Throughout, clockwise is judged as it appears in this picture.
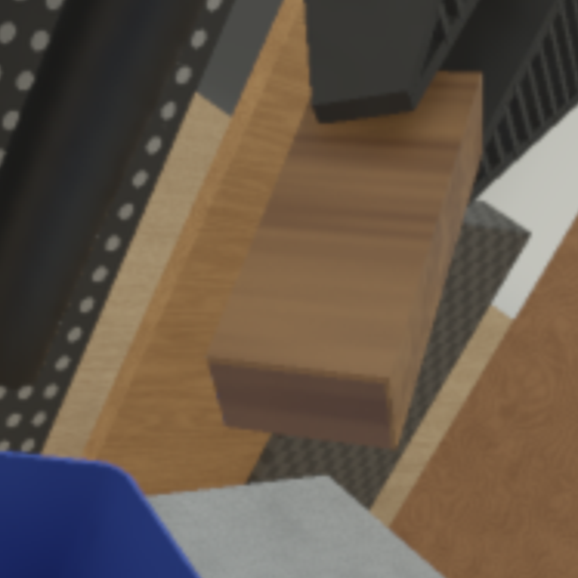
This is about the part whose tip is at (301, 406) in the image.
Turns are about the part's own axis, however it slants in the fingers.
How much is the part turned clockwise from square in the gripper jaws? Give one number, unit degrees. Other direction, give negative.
12
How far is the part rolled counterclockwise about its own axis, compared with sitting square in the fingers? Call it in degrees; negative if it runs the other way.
-12
